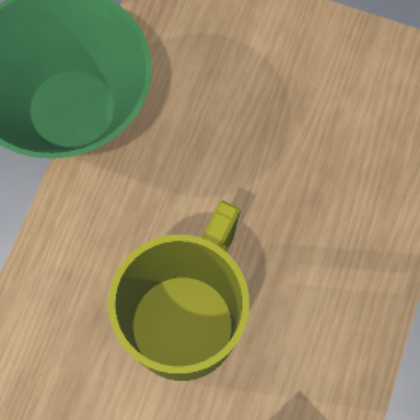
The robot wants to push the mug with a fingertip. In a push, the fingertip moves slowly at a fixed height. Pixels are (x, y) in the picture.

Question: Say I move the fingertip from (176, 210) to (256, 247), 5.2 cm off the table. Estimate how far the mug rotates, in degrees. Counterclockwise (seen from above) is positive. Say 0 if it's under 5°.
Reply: -20
